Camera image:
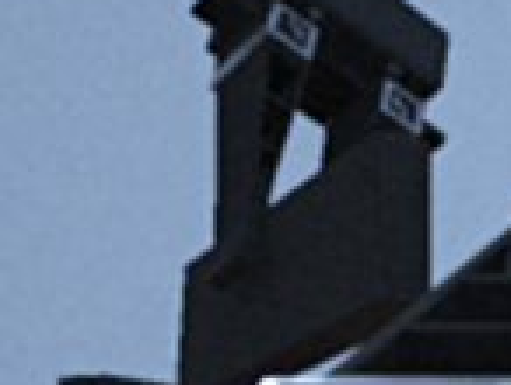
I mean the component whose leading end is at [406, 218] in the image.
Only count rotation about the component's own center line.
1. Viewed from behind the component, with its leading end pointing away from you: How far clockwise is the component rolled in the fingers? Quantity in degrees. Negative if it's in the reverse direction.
+18.3
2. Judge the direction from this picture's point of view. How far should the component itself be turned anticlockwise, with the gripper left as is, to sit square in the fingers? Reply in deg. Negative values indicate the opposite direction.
-18.3
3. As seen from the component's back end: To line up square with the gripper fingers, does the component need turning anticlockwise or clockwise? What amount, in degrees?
anticlockwise, 18.3°
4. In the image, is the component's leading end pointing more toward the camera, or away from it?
toward
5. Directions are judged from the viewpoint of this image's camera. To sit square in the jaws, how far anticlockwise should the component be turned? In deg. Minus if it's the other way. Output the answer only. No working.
-18.3
